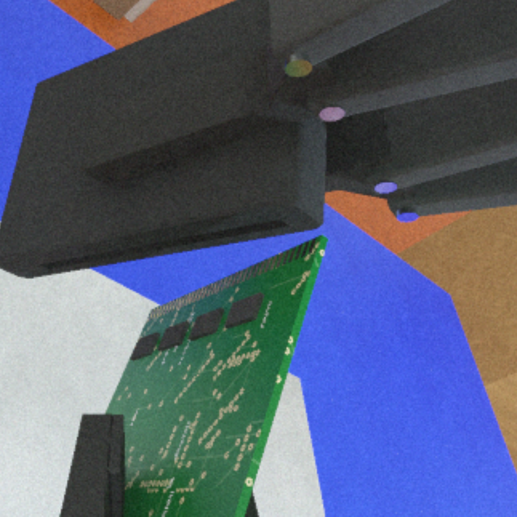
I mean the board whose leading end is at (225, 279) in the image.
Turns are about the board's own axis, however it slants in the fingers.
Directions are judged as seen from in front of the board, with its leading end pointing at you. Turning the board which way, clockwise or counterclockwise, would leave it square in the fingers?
Clockwise
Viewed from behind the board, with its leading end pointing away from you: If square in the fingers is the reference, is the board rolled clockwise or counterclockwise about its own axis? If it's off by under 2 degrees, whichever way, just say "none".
Clockwise
